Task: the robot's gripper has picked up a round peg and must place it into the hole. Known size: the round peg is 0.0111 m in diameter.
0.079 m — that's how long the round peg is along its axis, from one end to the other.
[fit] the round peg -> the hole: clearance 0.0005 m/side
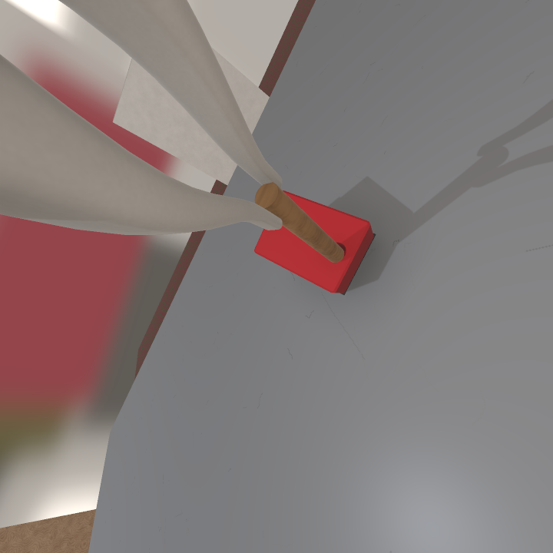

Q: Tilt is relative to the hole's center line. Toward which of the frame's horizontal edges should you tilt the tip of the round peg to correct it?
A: Toward the top edge
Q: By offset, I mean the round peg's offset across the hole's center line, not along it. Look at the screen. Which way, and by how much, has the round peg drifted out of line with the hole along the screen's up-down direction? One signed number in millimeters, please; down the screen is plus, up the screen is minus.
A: +2.5 mm
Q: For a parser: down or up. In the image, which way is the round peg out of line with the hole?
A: down
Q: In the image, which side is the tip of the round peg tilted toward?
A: Right
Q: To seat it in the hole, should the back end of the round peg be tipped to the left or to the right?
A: right
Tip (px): (335, 254)
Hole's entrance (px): (336, 251)
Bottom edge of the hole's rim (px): (337, 260)
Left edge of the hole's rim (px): (327, 252)
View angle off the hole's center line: 15 degrees
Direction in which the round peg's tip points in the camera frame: [0.54, 0.22, 0.81]
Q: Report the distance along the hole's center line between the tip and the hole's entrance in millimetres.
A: Unclear from nearly end-on: roughly 0 to 11 mm. A look from the side would settle it.
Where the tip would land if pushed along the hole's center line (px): (336, 255)
